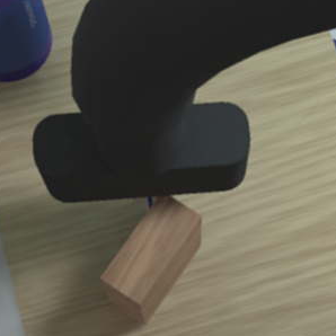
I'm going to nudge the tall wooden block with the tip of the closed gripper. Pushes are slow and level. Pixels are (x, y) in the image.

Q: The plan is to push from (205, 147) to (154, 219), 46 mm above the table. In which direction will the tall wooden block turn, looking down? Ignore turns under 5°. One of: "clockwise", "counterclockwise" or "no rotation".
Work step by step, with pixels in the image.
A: In the image, it goes mostly down.
The center of mass is at (153, 261). Projected to the push's height, it's at (152, 256).
The push's line passes left of the center of mass.
Pushing down, left of the center of mass, turns it counterclockwise.
Answer: counterclockwise
